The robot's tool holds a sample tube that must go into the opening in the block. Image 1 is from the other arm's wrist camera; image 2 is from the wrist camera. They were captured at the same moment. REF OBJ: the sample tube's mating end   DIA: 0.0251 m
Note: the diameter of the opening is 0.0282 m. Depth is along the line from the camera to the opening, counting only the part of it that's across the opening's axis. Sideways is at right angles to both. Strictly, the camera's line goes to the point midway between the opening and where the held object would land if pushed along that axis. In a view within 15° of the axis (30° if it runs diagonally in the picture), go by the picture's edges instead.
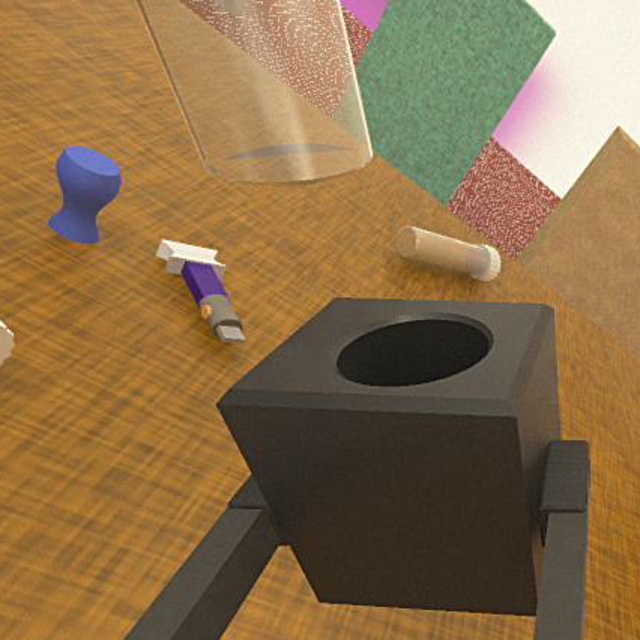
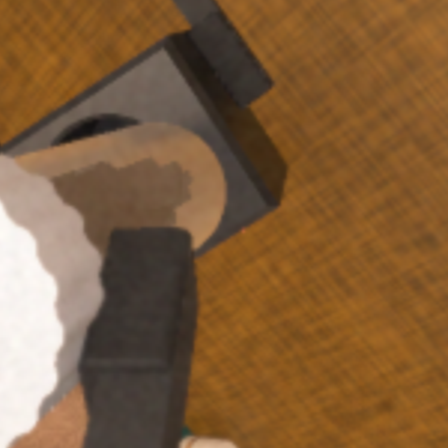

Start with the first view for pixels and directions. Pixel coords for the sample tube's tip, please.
[293, 163]
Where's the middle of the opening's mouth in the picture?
[413, 345]
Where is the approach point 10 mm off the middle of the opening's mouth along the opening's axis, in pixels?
[401, 294]
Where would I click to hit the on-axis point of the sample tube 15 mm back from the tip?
[258, 50]
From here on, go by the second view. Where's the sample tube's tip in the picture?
[160, 189]
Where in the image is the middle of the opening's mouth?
[110, 184]
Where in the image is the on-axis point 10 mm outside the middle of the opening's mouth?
[101, 193]
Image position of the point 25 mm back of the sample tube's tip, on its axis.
[121, 210]
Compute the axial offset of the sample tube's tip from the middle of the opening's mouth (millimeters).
30.3
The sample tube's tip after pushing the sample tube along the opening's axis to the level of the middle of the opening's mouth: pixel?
[181, 164]
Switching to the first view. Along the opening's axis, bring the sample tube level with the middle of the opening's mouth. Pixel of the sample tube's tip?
[346, 332]
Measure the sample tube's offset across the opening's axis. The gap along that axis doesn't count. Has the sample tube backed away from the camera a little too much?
Yes
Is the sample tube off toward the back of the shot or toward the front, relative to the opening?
Toward the back
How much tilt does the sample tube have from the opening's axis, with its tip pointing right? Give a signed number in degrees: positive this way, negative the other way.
0
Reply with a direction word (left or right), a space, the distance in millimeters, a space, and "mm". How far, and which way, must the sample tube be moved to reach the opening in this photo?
right 11.3 mm
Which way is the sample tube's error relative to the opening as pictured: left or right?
Left
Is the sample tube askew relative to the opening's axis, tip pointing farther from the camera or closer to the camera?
farther
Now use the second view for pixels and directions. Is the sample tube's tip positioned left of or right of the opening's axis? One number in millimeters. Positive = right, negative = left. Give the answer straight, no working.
15.2
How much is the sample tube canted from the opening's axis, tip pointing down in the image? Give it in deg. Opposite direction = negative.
3
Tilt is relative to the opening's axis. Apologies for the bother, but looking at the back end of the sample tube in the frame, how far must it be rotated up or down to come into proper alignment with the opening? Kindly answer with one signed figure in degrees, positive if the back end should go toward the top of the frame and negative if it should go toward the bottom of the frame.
-3°
